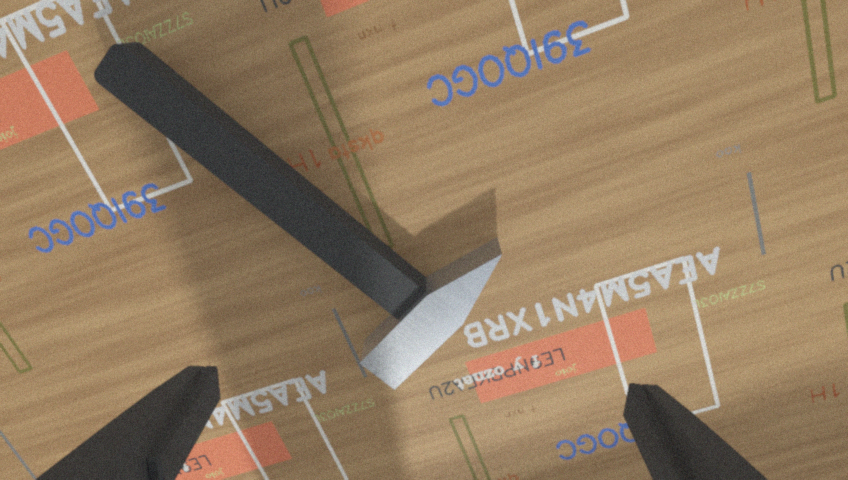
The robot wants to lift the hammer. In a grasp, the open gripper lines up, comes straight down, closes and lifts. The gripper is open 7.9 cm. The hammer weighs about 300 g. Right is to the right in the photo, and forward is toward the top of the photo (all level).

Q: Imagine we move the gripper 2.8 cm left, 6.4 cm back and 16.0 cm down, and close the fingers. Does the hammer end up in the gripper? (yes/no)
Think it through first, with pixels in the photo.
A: Open fingertips: [291, 302] and [454, 308]
Their height above the table: 1.3 cm
Way in: a finger hits the hammer at [459, 311].
Answer: no
